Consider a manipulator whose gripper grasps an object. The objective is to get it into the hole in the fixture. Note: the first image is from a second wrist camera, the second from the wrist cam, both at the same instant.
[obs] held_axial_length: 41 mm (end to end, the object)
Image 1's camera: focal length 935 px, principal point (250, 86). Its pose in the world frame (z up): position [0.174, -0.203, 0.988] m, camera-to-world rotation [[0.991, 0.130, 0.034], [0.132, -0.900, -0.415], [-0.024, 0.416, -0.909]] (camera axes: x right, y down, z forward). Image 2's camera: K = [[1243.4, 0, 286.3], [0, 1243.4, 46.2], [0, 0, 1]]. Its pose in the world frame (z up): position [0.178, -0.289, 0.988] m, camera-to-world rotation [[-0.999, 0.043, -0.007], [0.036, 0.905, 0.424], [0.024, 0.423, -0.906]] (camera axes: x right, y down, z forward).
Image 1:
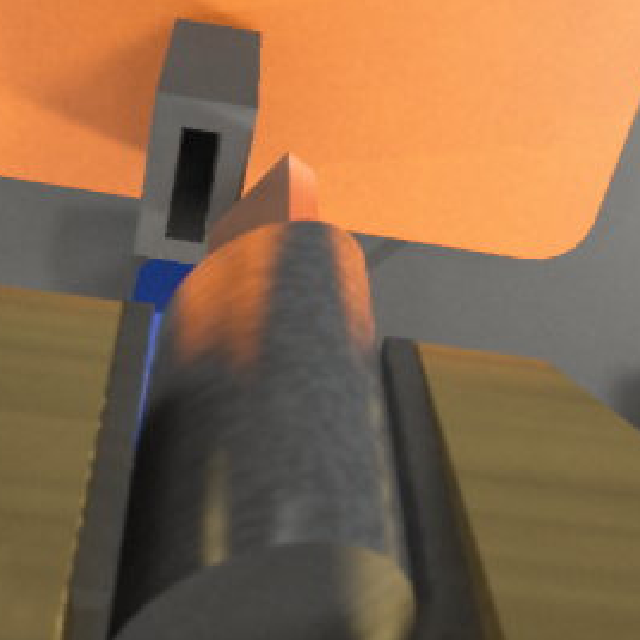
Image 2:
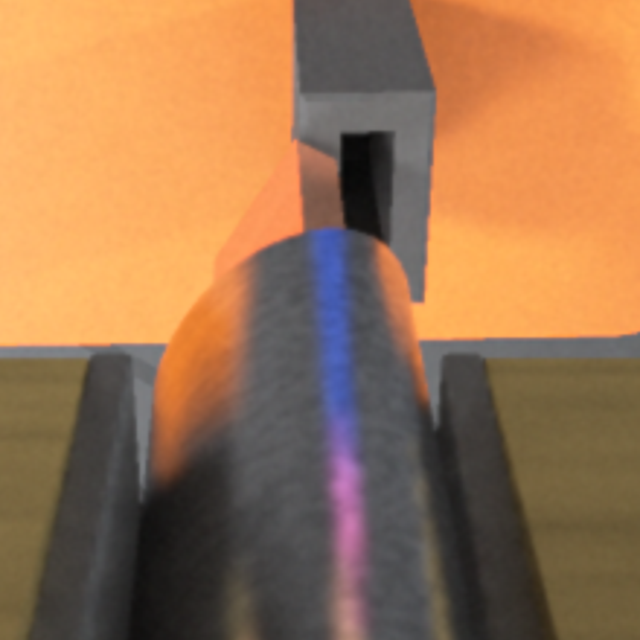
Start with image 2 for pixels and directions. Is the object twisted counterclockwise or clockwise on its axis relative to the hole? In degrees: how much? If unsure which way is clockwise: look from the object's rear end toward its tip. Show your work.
Across its tip, its midline runs from (255, 198) to (292, 216)
Matched to the hole, that would run from (252, 207) to (295, 207)
So it's rolled about 31° clockwise
Final answer: Clockwise, 31 degrees

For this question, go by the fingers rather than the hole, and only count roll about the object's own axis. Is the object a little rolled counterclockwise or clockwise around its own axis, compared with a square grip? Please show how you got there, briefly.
Across its tip, its midline runs from (255, 198) to (292, 216)
Square in the fingers, that would run from (252, 207) to (295, 207)
So it's rolled about 31° clockwise
Final answer: Clockwise

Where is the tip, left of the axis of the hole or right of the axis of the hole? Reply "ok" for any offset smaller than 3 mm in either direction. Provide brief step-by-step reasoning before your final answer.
Tip at (273, 207), hole at (365, 206)
Gap along the axis ≈ 0.2 mm
Pushed straight in, it lands at (273, 206)
Its miss has a component of 91.3 px left
Scale that way ≈ 15.41 px/mm
Offset = 91.3 / 15.41 = 5.9 mm
Final answer: Left

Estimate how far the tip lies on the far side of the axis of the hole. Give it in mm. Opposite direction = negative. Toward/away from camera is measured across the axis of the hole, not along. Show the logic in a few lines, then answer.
Image 2: tip at (273, 207), hole at (365, 206)
Image 1: tip at (261, 200), hole at (192, 187)
Let g be the gap along the axis, d the offset away from image 2's camera, and s the offset to the right in image 2
s ≈ -5.9 mm
In image 2 it looks -0.8 mm out along the axis: 0.54 g + 0.84 d + 0.06 s = -0.8
In image 1 it looks 0.2 mm out along the axis: 0.52 g - 0.85 d + 0.07 s = 0.2
Solving: g = 0.2 mm, d = -0.6 mm
Final answer: -0.6
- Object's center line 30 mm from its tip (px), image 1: (252, 480)
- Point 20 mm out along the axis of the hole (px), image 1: (168, 343)
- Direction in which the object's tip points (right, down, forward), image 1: [0.03, -0.42, 0.91]
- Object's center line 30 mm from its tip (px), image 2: (285, 585)
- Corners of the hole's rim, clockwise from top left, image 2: (340, 131), (395, 131), (389, 276), (337, 277)
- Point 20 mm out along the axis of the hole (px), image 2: (397, 420)
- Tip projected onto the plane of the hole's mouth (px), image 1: (261, 199)
